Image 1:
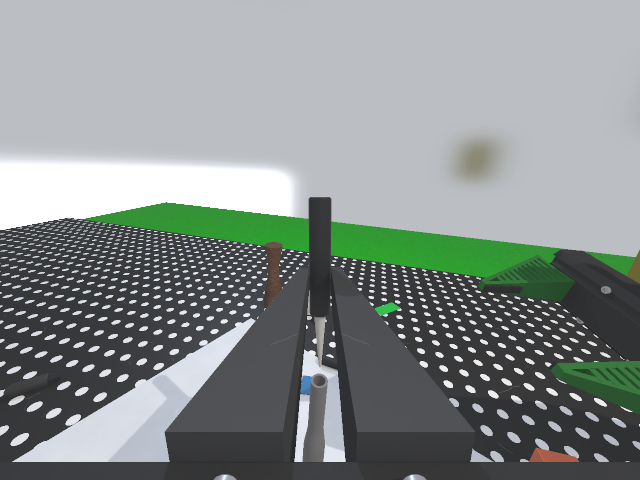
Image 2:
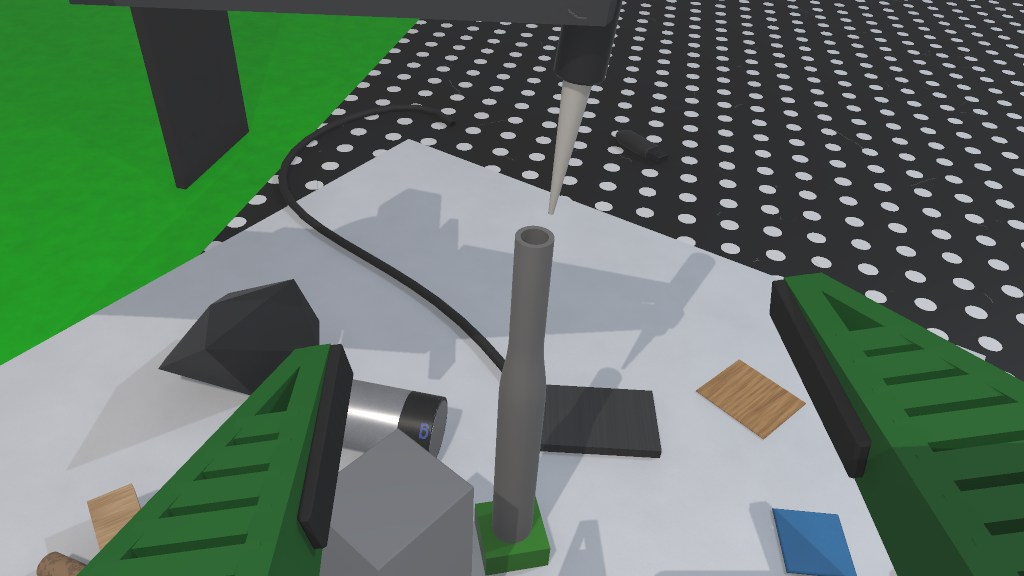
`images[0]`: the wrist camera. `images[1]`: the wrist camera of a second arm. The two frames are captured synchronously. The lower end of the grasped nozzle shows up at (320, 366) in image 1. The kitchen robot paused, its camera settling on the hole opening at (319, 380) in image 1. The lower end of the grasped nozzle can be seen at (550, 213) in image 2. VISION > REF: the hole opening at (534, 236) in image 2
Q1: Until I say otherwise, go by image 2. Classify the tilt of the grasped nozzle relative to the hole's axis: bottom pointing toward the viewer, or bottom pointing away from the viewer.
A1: toward
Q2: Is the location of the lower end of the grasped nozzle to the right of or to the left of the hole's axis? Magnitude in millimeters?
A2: 4.3 mm right
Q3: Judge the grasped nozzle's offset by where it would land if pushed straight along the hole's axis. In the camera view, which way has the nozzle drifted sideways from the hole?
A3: To the right
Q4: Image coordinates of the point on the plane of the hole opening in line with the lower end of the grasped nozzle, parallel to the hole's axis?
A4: (548, 236)
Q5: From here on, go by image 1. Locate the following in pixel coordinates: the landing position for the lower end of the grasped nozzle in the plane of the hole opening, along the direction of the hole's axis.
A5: (319, 375)
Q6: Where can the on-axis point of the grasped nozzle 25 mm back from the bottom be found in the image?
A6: (320, 336)
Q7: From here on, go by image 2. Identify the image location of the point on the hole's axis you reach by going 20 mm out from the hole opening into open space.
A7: (539, 180)
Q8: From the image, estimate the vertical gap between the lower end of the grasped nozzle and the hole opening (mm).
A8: 8.7
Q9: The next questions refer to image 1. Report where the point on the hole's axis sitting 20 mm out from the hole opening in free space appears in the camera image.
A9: (321, 358)
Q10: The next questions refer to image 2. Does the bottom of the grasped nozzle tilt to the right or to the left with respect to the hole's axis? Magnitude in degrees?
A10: 5.5° left
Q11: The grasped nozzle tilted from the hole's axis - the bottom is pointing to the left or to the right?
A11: left
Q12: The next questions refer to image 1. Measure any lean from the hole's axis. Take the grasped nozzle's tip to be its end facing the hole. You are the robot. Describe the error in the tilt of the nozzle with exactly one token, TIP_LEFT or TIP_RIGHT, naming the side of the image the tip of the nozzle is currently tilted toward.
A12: TIP_RIGHT
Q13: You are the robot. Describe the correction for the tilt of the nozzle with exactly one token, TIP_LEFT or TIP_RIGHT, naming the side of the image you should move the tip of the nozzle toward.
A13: TIP_LEFT
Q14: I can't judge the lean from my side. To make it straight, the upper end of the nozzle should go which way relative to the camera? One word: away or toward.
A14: toward
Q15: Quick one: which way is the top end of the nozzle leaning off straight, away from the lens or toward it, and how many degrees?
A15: Away from the lens, 5.7°
